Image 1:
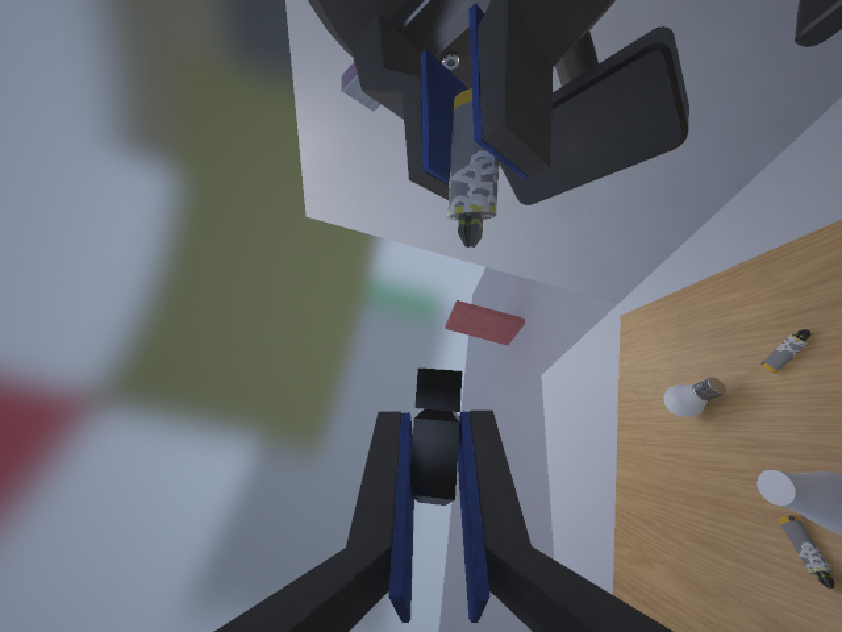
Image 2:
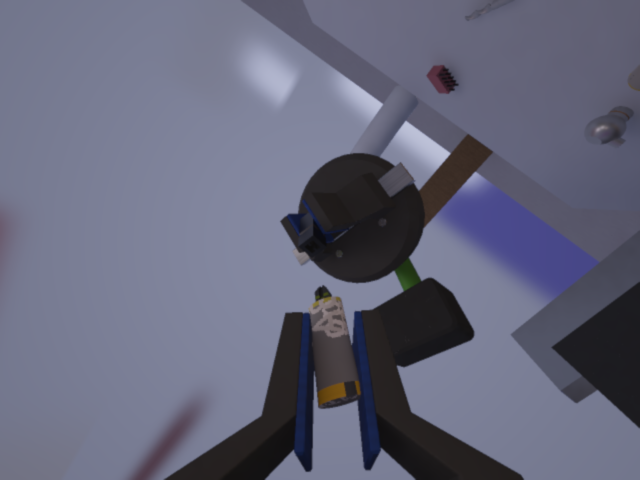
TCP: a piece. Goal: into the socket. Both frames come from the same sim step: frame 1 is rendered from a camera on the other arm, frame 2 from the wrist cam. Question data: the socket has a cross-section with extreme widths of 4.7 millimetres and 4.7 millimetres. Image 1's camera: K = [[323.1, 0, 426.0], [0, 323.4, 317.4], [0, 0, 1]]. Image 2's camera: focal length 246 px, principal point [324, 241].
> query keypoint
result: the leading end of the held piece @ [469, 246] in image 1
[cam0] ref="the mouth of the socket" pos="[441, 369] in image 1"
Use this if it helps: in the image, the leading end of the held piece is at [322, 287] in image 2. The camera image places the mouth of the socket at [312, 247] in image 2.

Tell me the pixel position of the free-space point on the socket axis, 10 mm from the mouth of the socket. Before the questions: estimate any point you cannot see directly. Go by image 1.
[444, 319]
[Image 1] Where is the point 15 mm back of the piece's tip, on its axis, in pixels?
[473, 175]
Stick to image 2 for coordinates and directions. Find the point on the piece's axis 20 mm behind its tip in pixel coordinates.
[332, 348]
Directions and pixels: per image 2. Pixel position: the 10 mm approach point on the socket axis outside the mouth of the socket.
[312, 262]
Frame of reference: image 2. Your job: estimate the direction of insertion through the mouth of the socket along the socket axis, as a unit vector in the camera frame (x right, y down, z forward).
[-0.04, -0.57, 0.82]
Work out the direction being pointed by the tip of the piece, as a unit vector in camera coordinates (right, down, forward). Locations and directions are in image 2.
[-0.13, -0.65, 0.75]
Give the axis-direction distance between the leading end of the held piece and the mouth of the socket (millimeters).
25.8
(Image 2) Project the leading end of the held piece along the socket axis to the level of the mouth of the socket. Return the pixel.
[319, 240]
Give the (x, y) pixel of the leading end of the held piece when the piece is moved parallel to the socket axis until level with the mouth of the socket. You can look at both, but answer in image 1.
[462, 371]
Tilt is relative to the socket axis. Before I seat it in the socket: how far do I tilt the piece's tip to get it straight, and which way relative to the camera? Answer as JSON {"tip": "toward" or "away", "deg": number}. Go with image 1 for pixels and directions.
{"tip": "toward", "deg": 8}
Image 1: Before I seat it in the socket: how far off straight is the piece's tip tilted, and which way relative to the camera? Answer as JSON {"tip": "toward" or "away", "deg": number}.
{"tip": "away", "deg": 8}
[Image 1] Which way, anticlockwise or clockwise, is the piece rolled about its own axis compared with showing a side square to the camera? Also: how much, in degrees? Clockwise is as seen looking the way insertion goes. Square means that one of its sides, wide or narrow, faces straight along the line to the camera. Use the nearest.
Can't tell exactly from this view: somewhere between 41° clockwise and 10° clockwise. I'd look again from closer, or from another side.
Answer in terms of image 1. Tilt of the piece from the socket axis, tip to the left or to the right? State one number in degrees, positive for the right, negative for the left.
0
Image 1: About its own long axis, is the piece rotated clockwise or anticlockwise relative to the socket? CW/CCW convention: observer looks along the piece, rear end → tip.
Clockwise
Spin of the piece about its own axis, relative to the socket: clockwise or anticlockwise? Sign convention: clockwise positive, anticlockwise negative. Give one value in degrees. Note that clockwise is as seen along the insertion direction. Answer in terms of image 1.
17
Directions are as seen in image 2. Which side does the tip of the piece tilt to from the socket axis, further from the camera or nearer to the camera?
Nearer
